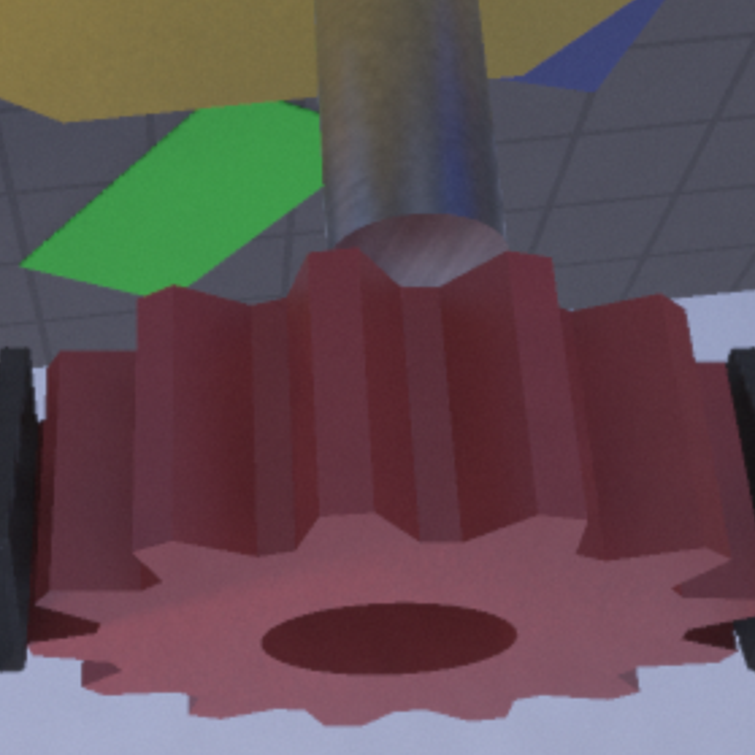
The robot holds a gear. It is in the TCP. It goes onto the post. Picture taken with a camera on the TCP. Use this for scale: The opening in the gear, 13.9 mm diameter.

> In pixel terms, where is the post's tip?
(417, 261)
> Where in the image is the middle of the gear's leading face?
(373, 417)
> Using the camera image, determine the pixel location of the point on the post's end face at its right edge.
(508, 254)
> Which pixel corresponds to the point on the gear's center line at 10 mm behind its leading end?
(384, 582)
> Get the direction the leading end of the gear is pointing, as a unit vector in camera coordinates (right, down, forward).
[0.00, -0.87, 0.49]
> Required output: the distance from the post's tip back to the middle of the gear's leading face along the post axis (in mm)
8.9
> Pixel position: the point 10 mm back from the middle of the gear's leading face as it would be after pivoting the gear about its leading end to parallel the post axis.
(384, 582)
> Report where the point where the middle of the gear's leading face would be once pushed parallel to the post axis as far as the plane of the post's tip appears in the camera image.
(365, 286)
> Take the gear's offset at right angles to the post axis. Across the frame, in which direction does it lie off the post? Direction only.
left
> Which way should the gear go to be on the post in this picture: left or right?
right
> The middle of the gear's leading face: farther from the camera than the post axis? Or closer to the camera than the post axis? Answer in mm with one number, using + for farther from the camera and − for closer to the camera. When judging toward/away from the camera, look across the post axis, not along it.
2.6
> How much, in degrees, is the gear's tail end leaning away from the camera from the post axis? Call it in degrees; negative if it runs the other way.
0
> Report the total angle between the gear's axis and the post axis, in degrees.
0
